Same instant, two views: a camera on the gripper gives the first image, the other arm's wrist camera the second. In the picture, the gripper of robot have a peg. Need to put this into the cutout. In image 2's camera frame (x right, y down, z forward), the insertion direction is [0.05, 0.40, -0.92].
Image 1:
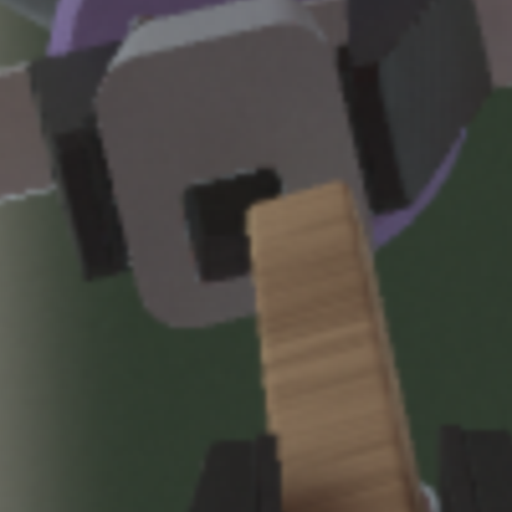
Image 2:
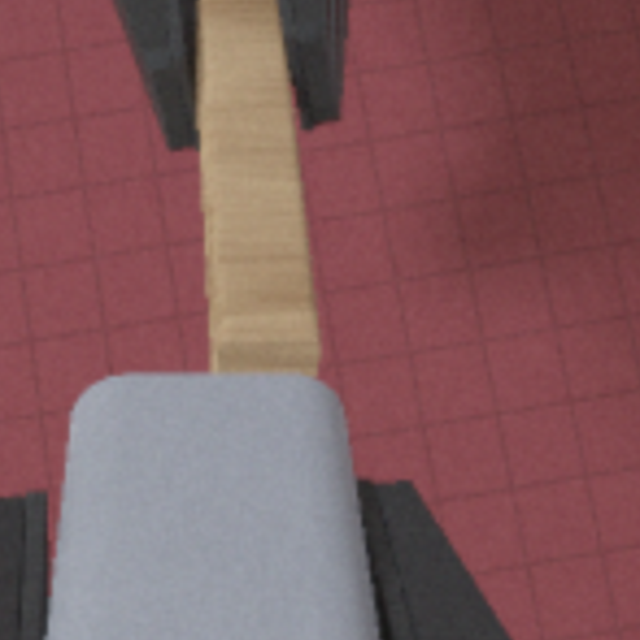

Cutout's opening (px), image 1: [239, 226]
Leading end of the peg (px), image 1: [310, 238]
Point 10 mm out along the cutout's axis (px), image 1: [239, 242]
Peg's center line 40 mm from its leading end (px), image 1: [344, 453]
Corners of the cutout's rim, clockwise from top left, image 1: [178, 189], [277, 165], [299, 262], [201, 286]
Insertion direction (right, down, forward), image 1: [-0.09, -0.07, 0.99]
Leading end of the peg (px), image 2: [266, 374]
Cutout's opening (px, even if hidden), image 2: [198, 461]
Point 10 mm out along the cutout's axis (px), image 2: [198, 408]
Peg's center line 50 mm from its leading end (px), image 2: [242, 92]
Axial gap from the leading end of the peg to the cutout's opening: 17.0 mm
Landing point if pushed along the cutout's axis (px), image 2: [273, 460]
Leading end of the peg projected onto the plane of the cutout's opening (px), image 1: [304, 210]
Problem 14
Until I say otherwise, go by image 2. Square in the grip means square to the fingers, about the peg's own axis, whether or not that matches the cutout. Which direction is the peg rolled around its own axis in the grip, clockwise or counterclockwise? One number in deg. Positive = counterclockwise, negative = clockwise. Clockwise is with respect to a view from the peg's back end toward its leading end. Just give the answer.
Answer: +14.6
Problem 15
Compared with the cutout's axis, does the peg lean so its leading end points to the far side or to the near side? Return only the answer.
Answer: Far side
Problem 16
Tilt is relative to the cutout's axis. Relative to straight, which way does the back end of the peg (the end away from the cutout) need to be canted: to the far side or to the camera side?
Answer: Far side
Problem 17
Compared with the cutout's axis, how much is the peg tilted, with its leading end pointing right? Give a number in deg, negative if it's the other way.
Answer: +0.8
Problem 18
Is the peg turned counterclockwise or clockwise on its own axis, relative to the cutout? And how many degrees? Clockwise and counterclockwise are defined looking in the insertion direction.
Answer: Counterclockwise, 3.4°
